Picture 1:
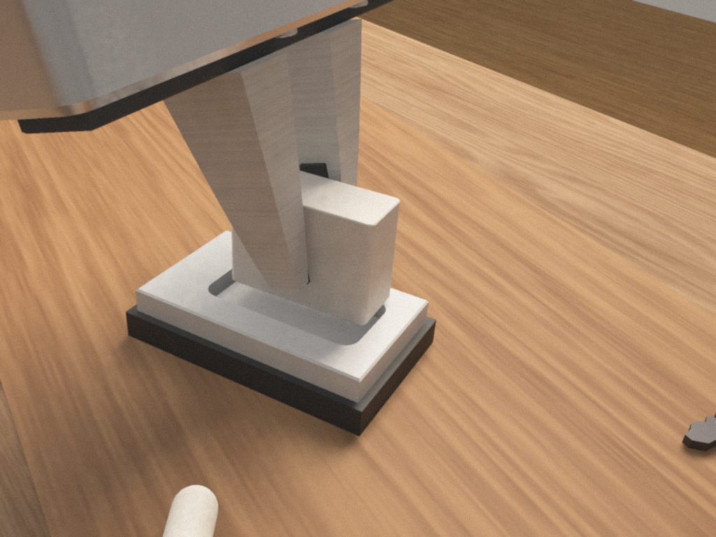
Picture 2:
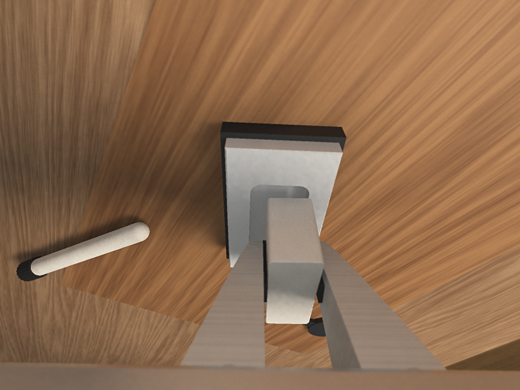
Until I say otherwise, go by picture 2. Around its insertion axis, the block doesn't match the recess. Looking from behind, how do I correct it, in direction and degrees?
Clockwise by 2°
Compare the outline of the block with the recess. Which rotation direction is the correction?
Clockwise
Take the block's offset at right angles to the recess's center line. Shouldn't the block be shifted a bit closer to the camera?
Yes
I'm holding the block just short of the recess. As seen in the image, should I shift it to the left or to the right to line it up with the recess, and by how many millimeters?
To the left, 4.3 mm
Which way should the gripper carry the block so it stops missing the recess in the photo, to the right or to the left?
It should carry it to the left.
